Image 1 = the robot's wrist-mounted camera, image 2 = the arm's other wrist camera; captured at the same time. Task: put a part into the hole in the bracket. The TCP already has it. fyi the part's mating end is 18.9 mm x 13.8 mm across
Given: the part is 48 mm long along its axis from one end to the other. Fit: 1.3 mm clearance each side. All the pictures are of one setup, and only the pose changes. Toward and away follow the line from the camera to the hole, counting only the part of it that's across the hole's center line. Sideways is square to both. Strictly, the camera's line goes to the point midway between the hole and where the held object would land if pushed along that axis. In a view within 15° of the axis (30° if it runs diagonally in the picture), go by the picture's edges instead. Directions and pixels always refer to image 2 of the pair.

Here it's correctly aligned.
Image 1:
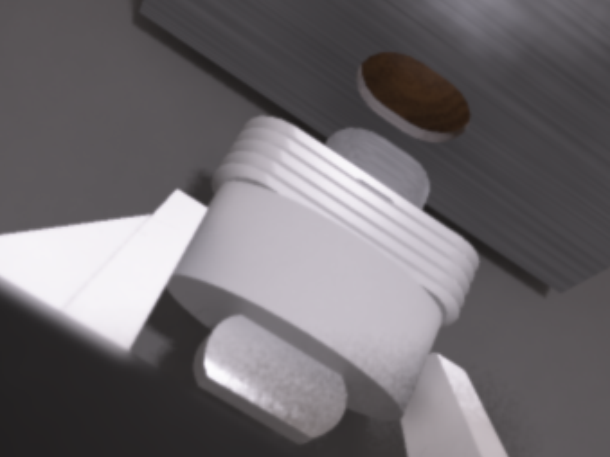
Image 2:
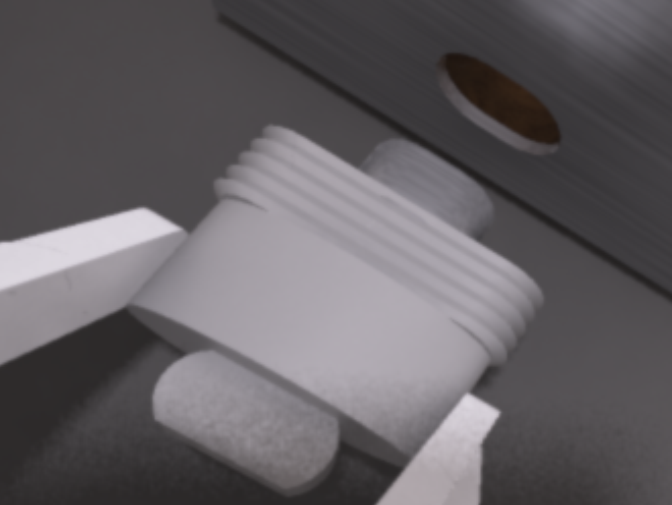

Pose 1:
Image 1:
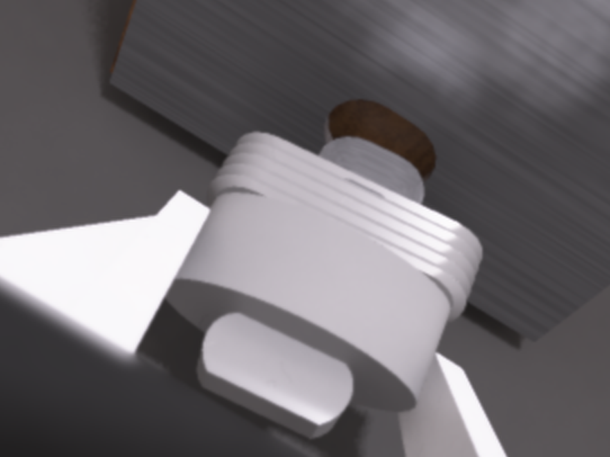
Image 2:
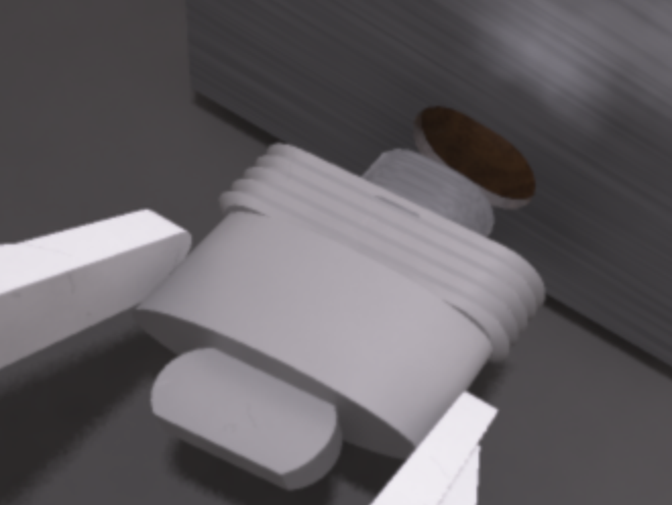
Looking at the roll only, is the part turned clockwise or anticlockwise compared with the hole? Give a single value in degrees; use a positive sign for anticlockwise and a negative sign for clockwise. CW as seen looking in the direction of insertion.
+9

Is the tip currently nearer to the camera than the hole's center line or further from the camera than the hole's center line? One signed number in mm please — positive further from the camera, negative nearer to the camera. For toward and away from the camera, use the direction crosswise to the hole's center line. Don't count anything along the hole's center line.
-4.0

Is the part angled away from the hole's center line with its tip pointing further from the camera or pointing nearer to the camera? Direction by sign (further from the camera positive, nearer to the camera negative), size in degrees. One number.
-5

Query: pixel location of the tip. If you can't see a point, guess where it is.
(439, 191)

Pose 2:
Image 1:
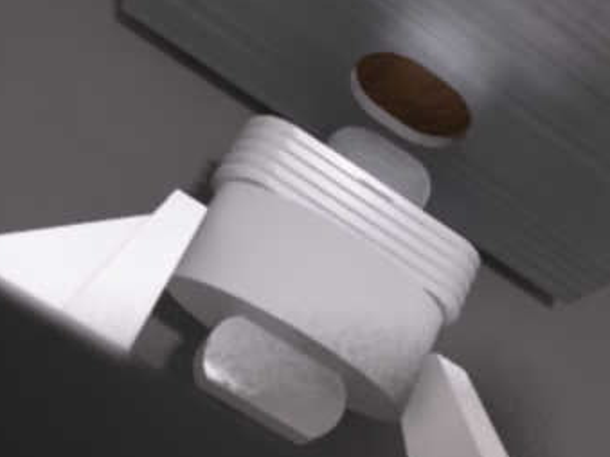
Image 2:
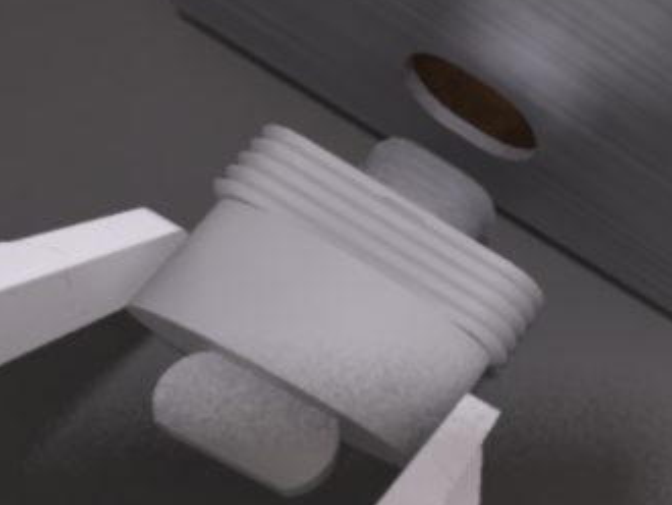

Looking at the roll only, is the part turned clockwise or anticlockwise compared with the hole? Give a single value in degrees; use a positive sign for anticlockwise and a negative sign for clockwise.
0

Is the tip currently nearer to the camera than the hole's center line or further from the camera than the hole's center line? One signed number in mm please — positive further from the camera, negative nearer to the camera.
+5.6

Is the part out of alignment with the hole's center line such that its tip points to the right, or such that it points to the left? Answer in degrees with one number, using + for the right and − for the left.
0

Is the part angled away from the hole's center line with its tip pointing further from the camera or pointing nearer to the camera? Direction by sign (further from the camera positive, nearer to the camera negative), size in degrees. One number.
0

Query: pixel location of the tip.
(439, 180)

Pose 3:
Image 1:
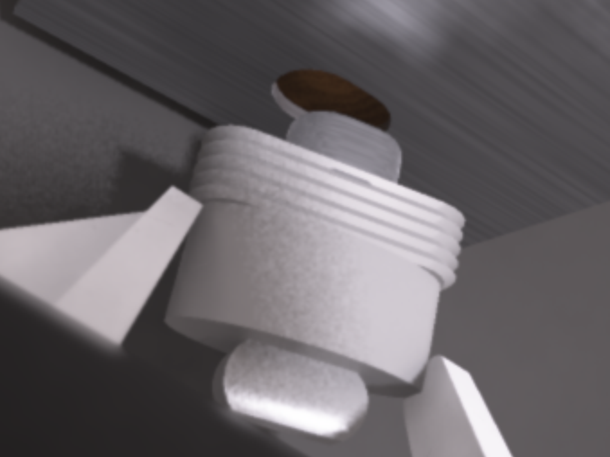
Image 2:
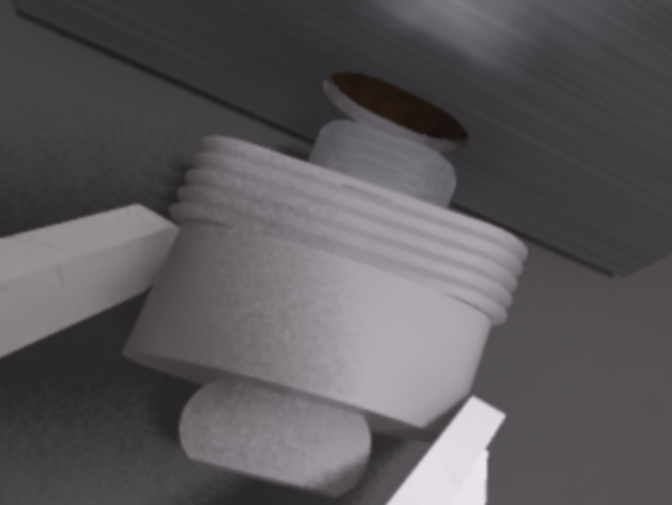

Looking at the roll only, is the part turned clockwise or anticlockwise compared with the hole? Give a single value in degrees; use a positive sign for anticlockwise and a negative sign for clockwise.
+14

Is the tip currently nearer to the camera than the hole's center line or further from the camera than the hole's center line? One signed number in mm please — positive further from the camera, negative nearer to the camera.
-6.3

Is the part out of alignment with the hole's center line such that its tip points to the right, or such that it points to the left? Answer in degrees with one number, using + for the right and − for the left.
0

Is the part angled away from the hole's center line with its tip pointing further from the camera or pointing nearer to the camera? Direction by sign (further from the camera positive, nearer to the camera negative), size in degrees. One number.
0

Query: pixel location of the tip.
(391, 153)

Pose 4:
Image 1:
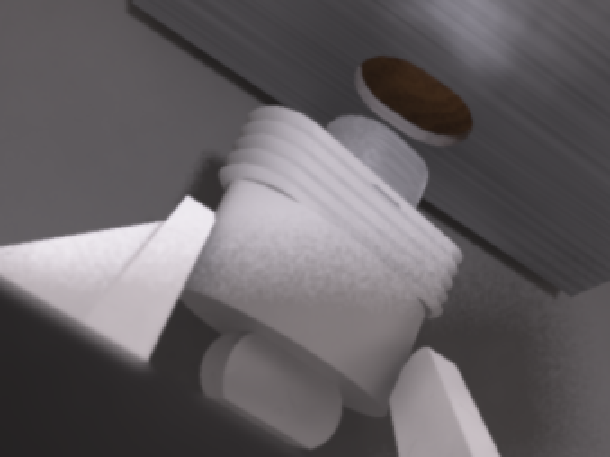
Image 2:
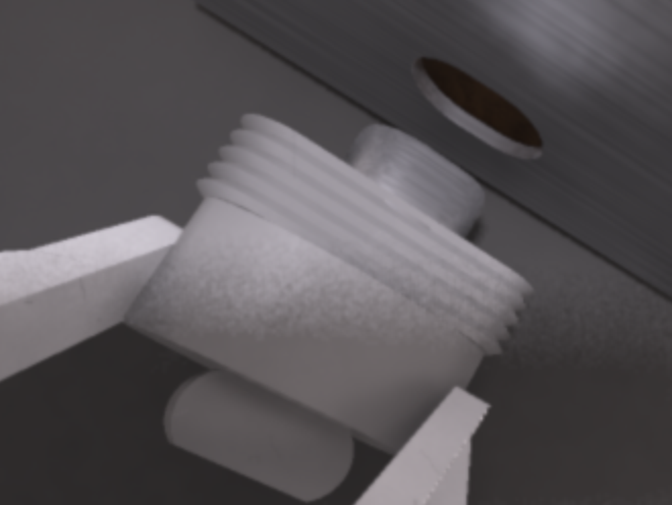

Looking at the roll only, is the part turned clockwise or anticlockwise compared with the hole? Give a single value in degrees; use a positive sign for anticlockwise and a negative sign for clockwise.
-21

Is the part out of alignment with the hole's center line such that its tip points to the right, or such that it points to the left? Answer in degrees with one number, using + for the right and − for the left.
-5

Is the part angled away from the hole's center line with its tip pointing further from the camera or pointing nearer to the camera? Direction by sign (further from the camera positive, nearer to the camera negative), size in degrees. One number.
-2

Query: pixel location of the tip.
(427, 164)

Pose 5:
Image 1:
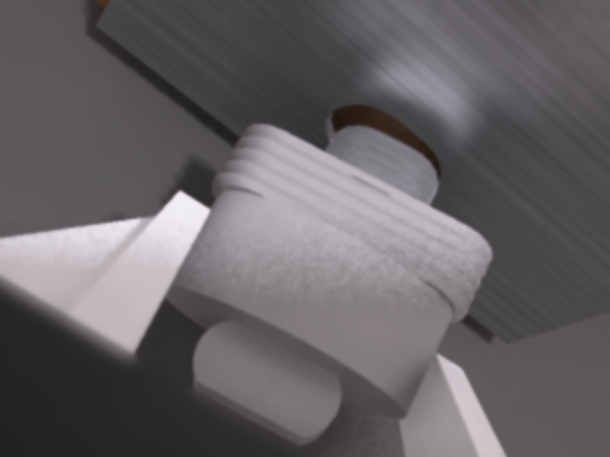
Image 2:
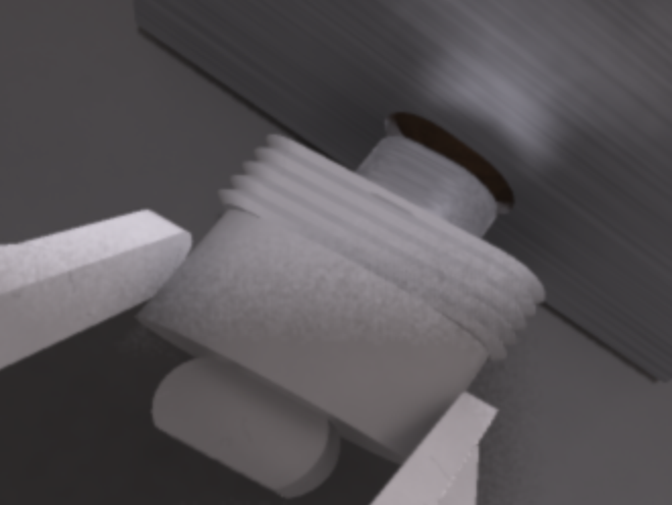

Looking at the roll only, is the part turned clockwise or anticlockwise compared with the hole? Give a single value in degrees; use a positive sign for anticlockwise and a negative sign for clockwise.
+20

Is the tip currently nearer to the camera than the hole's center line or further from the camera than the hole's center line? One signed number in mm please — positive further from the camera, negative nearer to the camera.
-3.3

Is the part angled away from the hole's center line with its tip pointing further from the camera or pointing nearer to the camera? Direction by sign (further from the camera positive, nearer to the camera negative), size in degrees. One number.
-5

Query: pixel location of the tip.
(441, 176)
